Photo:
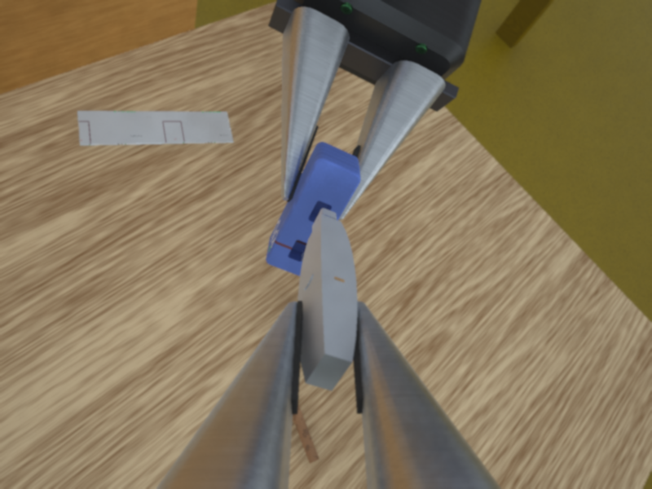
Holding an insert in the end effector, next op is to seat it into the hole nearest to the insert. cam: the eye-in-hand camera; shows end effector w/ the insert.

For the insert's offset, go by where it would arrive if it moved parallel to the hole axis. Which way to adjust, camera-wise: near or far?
Far.
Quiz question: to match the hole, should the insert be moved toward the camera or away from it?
Away from it
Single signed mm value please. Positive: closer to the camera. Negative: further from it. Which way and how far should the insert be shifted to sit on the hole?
-3.9
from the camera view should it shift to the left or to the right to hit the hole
to the left
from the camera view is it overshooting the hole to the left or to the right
to the right
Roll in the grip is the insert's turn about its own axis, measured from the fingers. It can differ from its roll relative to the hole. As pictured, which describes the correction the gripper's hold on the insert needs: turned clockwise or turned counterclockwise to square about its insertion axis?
It needs to be turned counterclockwise.
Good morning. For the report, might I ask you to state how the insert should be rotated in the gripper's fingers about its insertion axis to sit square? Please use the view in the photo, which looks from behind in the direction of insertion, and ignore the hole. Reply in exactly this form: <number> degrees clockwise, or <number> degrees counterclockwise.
25.3 degrees counterclockwise
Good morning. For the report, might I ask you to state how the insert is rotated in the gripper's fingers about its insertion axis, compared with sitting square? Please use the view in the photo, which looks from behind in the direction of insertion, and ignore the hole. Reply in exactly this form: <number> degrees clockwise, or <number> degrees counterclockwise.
25.3 degrees clockwise
